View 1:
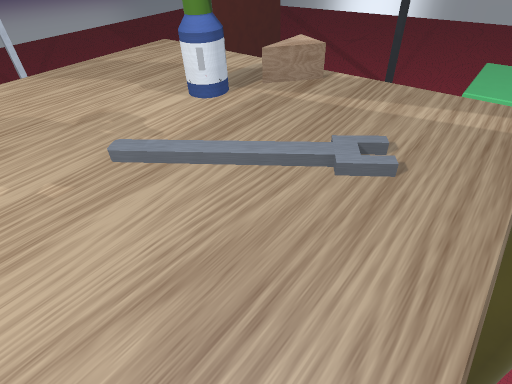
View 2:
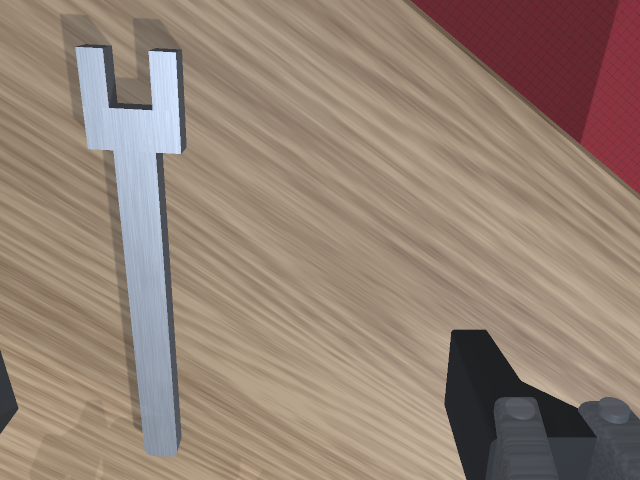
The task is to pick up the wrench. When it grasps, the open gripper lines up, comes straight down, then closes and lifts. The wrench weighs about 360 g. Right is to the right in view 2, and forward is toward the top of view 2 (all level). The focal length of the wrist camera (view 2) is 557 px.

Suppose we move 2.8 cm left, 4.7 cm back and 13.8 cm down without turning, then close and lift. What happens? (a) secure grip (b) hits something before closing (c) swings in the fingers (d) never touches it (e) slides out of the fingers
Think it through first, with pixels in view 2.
Open fingertips: (121, 269) and (321, 266)
Their height above the table: 0.6 cm
Way in: clear.
The fingers overlap it by 0.4 cm from their tips.
Width at the pads: 1.7 cm
Once gripped, the pads press on it head-on.
Weight: about 360 g
Center of mass: (148, 263), 0.3 cm horizontally from the middle of where it's gripped
The pads can hold that.
Answer: a
